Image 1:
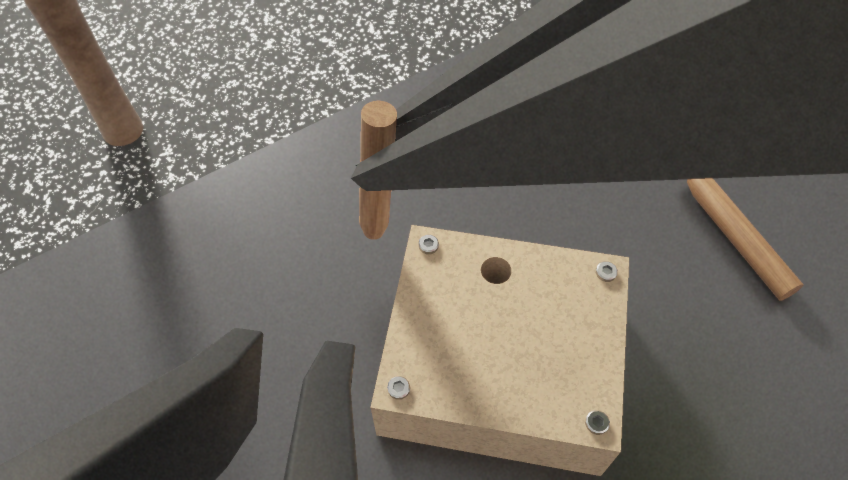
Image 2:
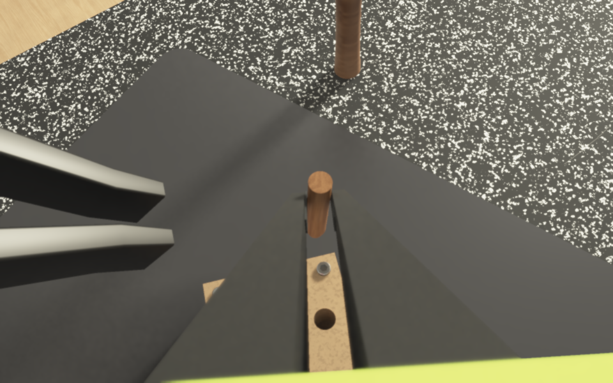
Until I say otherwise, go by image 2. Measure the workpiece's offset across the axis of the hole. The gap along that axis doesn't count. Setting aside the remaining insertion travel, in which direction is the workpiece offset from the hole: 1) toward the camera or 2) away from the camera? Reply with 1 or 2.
2

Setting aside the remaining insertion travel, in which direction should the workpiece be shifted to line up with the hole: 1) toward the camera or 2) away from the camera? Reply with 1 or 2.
1

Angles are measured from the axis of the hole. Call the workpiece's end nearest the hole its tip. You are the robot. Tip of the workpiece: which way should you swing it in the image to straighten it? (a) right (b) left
a

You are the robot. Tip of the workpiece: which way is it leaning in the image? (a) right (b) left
b

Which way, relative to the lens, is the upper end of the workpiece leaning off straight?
Toward the lens
